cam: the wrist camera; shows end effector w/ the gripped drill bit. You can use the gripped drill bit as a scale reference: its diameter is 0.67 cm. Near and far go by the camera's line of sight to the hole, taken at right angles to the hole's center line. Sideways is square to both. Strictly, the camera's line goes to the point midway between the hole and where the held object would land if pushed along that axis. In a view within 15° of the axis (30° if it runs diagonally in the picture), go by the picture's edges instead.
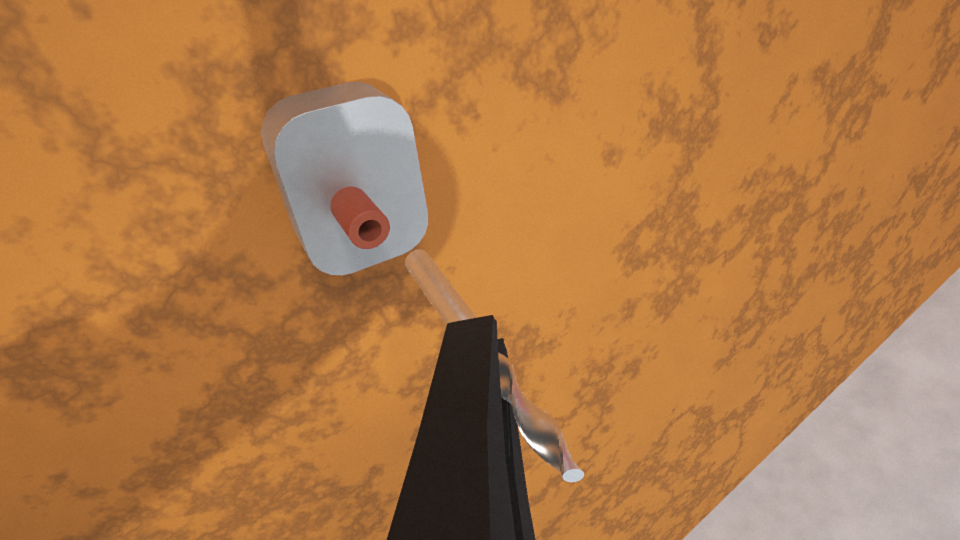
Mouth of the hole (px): (370, 230)
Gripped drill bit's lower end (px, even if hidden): (415, 259)
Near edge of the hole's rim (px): (363, 222)
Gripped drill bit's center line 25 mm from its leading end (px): (456, 315)
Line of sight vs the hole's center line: 32°
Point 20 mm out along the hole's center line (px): (395, 262)
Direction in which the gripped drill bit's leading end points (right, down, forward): [-0.47, -0.54, 0.70]
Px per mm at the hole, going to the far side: 2.9
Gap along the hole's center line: 22.7 mm
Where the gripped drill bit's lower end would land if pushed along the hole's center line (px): (385, 223)
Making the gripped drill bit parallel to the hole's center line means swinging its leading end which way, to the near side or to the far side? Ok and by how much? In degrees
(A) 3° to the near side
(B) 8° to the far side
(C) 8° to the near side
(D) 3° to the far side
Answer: D
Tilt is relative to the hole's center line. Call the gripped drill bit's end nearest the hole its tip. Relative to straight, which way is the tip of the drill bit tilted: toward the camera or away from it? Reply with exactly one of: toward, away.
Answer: toward
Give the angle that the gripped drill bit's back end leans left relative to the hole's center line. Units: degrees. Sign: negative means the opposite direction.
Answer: 3
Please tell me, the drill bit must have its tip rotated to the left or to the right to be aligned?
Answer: To the left.
